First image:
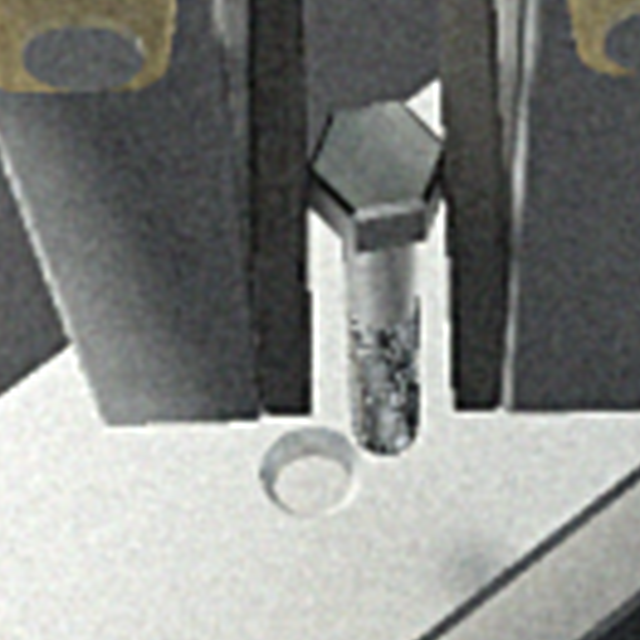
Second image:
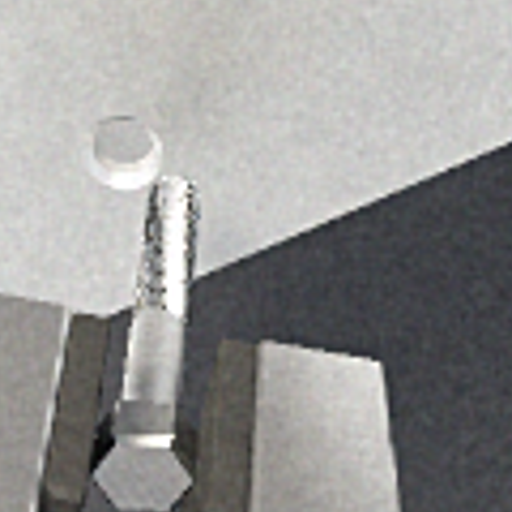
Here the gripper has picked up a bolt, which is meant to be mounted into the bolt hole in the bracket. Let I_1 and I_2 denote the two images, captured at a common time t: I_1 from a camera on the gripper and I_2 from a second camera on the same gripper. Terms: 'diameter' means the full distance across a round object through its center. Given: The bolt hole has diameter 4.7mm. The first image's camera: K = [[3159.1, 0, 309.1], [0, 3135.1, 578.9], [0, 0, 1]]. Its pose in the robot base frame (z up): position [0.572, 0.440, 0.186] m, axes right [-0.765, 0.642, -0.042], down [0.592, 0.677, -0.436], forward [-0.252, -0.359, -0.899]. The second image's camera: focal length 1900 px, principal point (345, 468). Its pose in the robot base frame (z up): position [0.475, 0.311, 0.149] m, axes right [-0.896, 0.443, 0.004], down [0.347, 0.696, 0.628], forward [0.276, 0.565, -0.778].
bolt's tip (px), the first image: (385, 427)
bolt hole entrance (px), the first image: (312, 471)
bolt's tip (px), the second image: (175, 197)
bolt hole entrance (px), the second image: (121, 152)
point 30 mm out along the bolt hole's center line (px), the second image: (80, 390)
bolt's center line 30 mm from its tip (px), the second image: (143, 471)
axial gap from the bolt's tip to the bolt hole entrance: 5.1 mm
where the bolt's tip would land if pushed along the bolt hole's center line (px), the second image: (179, 163)
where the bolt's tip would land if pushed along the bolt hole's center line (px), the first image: (387, 468)
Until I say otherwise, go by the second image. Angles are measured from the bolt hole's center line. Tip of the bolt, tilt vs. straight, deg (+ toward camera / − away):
3°
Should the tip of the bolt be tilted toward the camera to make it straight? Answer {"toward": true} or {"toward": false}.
{"toward": false}
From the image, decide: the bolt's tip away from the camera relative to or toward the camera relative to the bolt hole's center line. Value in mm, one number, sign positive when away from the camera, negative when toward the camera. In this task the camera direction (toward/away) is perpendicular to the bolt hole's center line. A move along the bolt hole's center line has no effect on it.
0.1
